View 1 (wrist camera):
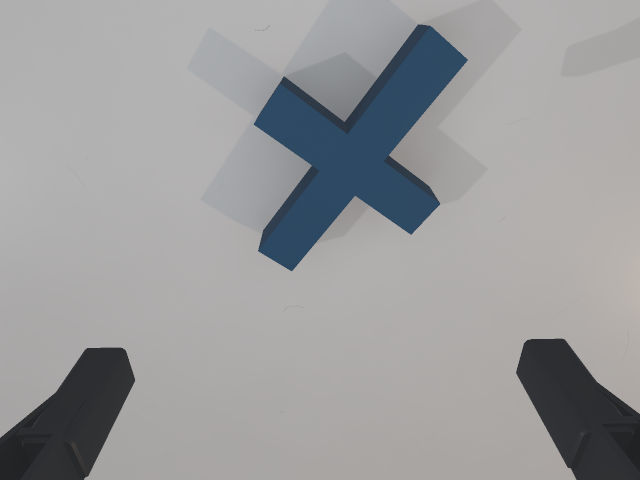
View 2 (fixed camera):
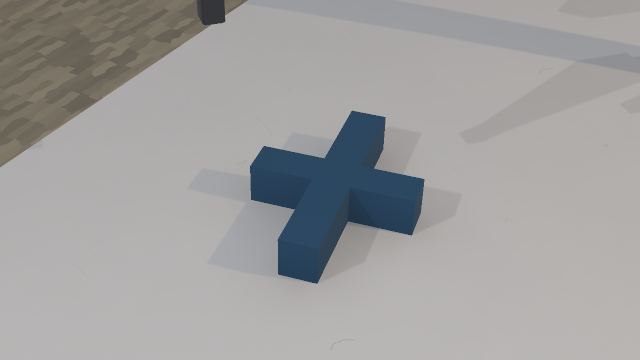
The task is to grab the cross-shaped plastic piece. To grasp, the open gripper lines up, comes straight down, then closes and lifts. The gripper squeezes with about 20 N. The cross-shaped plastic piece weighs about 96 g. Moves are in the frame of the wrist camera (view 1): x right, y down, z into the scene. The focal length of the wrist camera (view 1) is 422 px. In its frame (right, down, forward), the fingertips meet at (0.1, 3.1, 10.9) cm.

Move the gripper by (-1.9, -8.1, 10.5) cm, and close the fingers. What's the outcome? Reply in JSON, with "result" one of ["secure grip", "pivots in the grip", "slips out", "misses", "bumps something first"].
{"result": "bumps something first"}

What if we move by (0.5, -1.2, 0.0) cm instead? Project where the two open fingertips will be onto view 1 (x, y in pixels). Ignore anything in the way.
(149, 319) and (537, 311)

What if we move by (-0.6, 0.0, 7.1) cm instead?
(191, 315) and (426, 310)
